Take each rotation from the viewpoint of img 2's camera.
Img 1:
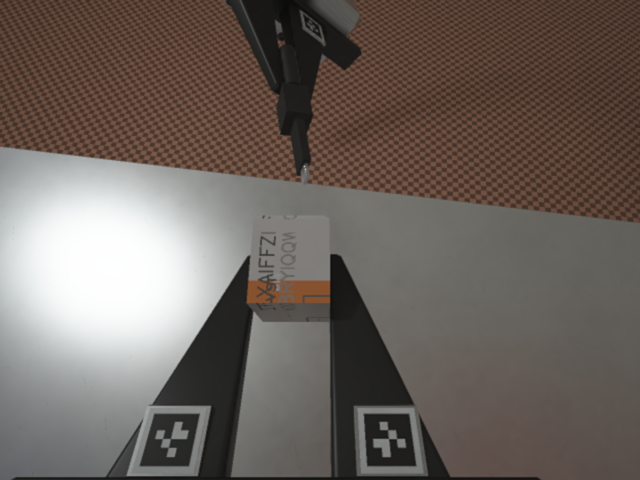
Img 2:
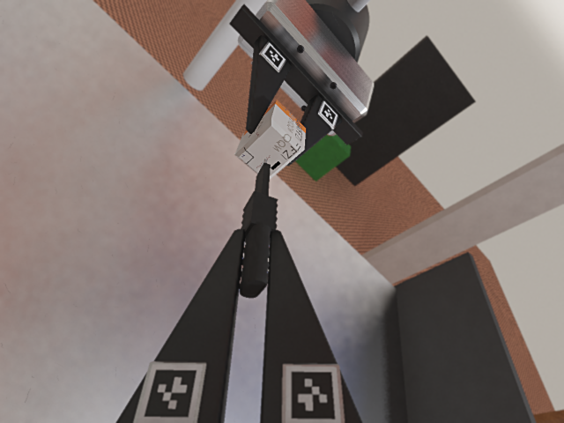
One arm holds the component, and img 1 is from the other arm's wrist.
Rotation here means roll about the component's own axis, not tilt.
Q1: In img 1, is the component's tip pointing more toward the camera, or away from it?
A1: Toward
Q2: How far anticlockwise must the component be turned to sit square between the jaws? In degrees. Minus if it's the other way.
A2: +25.3
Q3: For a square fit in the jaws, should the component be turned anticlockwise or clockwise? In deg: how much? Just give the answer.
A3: Anticlockwise, 25.3 degrees
